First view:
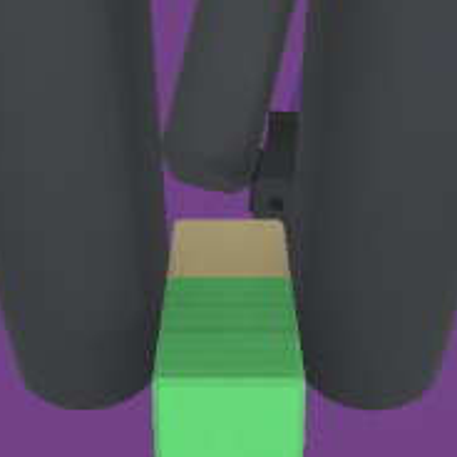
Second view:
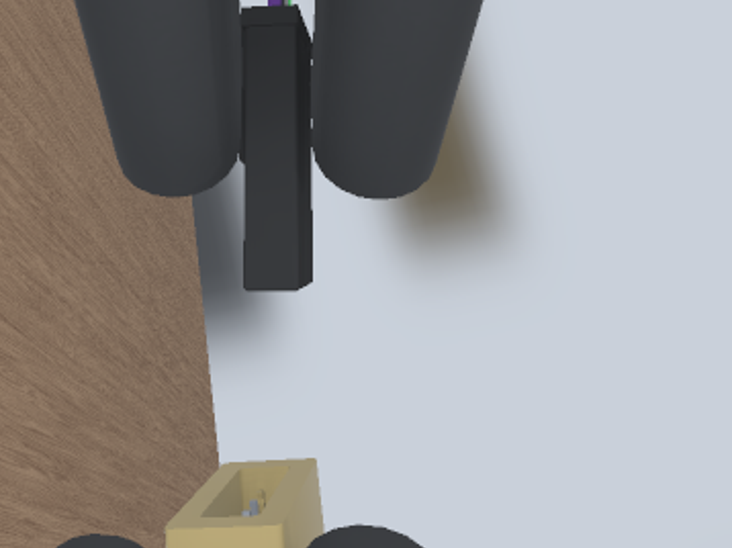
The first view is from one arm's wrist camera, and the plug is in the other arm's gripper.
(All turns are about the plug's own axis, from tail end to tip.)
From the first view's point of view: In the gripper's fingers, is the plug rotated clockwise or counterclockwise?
counterclockwise

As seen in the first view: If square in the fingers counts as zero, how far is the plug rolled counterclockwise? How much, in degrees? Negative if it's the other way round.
8

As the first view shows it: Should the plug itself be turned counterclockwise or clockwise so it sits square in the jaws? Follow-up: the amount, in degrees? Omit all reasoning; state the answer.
clockwise, 8 deg

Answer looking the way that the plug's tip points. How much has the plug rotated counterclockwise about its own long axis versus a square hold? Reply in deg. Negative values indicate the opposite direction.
-8
